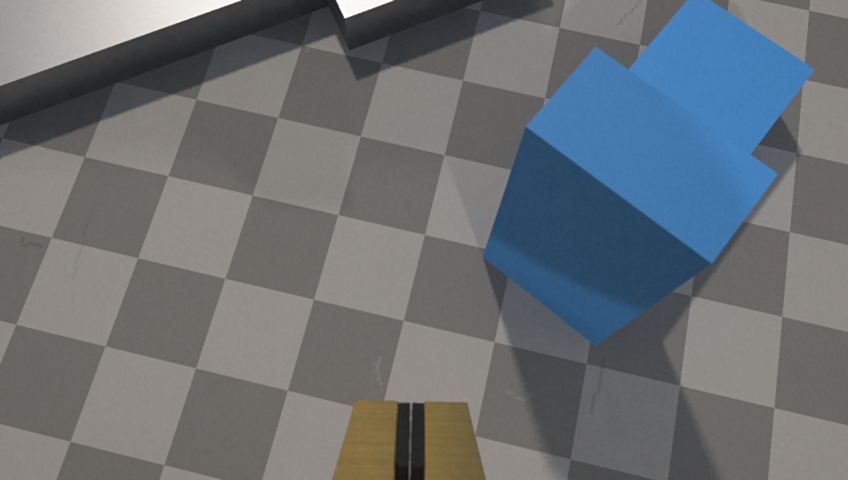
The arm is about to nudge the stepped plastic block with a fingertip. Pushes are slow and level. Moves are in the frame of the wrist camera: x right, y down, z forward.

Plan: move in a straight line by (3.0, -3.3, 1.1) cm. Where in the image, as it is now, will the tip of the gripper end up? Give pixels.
(594, 213)

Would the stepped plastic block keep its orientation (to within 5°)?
Yes.

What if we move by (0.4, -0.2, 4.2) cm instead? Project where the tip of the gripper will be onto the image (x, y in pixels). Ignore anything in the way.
(432, 369)
